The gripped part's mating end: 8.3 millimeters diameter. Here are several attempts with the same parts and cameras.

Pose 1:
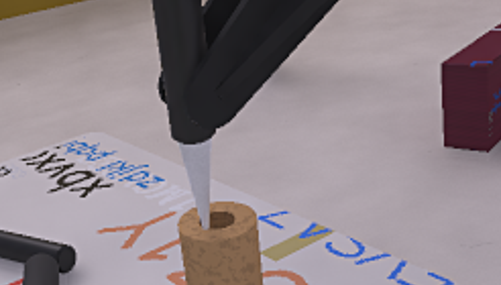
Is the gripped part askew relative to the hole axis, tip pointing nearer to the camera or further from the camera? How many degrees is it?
0 deg
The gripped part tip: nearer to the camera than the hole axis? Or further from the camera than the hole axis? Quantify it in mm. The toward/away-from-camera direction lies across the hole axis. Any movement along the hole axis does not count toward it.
nearer, 4 mm
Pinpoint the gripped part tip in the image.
(206, 228)
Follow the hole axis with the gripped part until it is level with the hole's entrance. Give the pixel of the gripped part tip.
(206, 229)
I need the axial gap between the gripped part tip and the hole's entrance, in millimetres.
0 mm

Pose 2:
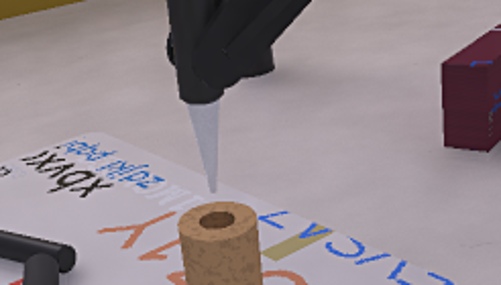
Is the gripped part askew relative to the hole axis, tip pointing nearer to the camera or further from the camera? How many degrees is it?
0 deg
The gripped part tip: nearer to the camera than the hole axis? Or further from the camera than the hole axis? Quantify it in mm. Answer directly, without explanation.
0 mm
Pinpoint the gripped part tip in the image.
(213, 191)
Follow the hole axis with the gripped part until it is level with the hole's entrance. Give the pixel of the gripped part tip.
(217, 220)
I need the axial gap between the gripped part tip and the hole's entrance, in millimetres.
8 mm

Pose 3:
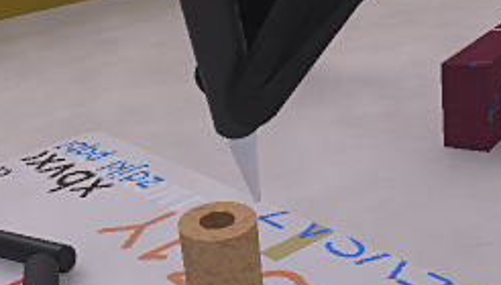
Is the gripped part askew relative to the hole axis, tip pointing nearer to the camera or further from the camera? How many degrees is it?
further, 19 deg
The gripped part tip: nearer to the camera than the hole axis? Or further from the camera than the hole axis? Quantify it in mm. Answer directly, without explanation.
nearer, 5 mm
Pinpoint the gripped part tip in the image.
(257, 200)
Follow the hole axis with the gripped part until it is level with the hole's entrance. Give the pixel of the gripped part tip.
(259, 225)
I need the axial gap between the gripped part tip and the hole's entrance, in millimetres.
7 mm

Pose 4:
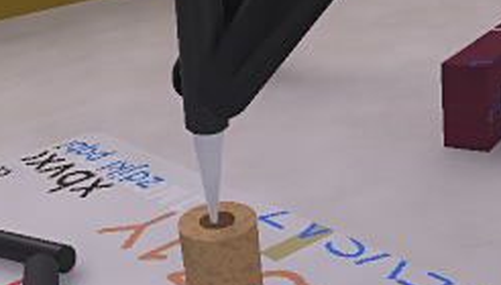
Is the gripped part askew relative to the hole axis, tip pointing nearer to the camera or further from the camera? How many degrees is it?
nearer, 3 deg
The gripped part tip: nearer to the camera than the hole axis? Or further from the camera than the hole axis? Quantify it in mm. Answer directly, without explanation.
nearer, 1 mm
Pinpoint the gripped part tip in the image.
(214, 221)
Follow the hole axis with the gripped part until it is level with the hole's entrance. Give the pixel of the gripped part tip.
(214, 222)
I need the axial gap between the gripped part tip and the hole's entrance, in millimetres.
0 mm

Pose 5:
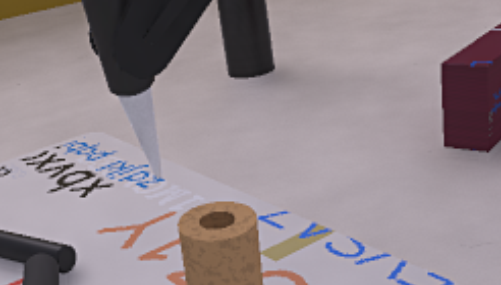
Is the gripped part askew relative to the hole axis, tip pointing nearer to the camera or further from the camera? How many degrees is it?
further, 6 deg
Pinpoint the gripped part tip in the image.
(159, 176)
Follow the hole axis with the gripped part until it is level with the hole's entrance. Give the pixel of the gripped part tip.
(166, 225)
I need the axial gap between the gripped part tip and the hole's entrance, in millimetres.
14 mm

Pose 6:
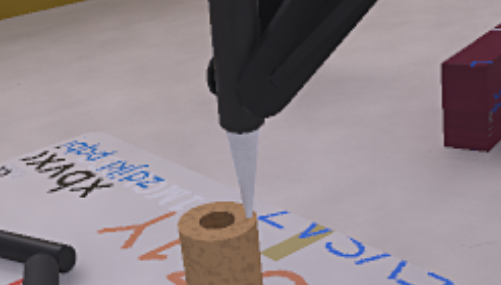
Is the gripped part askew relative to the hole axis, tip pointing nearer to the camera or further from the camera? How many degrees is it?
further, 3 deg
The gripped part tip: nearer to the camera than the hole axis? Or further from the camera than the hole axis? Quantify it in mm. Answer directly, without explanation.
nearer, 4 mm
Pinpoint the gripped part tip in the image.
(249, 216)
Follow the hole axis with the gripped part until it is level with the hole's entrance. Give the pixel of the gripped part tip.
(250, 224)
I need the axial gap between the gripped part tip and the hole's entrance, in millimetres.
2 mm

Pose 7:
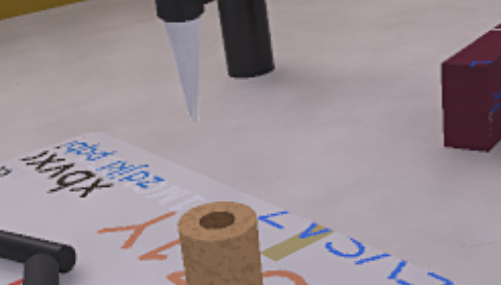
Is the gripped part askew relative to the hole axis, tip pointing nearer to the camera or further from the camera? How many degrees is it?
0 deg
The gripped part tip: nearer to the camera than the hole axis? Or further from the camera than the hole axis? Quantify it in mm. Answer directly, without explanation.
nearer, 1 mm
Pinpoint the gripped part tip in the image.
(194, 120)
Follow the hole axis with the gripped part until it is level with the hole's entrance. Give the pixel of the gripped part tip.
(207, 223)
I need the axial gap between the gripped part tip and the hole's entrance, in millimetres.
28 mm

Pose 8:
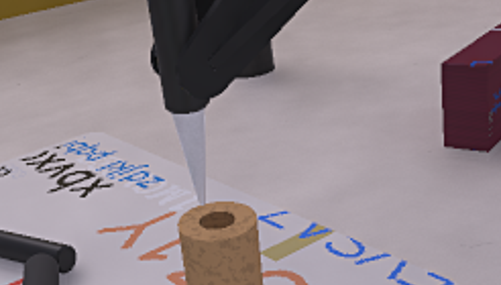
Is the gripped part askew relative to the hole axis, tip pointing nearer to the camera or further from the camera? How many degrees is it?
nearer, 5 deg
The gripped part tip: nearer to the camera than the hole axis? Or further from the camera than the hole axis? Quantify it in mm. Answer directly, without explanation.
nearer, 2 mm
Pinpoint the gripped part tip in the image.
(202, 203)
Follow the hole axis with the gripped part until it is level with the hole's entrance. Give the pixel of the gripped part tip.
(205, 224)
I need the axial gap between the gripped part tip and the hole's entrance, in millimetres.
6 mm
